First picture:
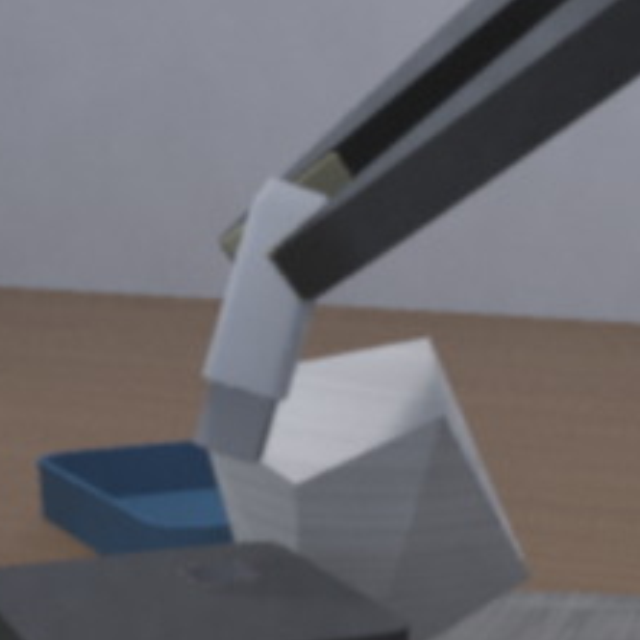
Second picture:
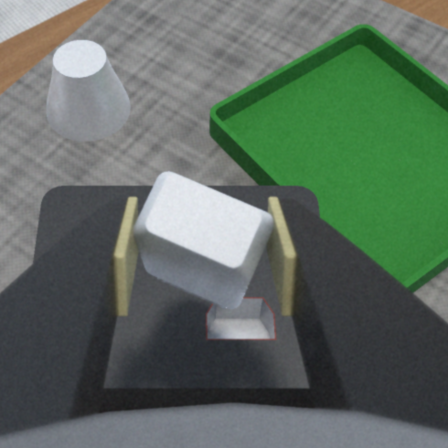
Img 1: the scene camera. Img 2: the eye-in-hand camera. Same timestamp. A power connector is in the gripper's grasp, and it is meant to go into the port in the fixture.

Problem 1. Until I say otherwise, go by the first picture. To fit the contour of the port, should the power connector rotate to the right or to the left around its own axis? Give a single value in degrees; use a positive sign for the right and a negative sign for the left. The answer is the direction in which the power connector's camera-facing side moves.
+24.0
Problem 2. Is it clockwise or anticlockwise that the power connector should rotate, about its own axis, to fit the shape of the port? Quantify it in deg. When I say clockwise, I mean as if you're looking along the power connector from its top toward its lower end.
anticlockwise, 24.0°
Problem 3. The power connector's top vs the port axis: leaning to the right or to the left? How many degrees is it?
right, 19.2°
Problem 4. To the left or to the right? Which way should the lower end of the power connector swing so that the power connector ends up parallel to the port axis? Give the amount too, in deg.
right, 19.2°
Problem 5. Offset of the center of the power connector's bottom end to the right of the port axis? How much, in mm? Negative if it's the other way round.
+3.6
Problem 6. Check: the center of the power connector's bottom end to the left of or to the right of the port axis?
right
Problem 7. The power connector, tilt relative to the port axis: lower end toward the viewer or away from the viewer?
toward
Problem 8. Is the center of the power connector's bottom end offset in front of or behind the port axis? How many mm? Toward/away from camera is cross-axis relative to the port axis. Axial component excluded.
in front, 11.0 mm
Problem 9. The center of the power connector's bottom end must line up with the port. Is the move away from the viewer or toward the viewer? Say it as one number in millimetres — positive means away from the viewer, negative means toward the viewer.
+11.0
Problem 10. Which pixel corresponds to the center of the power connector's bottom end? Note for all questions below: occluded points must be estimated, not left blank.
(227, 452)
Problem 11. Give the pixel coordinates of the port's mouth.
(216, 572)
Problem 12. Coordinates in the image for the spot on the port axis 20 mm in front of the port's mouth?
(211, 480)
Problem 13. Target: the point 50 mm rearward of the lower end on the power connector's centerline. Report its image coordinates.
(296, 214)
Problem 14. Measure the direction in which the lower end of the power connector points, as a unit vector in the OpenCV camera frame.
[-0.31, 0.94, 0.14]
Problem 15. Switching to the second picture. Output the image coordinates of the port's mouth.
(240, 318)
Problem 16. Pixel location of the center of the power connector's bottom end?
(201, 271)
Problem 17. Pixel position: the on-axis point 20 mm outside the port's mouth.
(244, 284)
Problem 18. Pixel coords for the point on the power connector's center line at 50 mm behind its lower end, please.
(203, 226)
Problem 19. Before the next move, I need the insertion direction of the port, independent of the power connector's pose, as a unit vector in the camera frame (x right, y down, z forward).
[0.00, 0.54, 0.84]
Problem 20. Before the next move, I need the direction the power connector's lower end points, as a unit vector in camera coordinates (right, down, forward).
[0.00, 0.22, 0.97]
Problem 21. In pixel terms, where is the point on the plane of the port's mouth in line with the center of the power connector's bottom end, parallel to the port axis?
(200, 319)
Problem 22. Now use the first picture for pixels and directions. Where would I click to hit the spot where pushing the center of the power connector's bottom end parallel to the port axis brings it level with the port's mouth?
(234, 583)
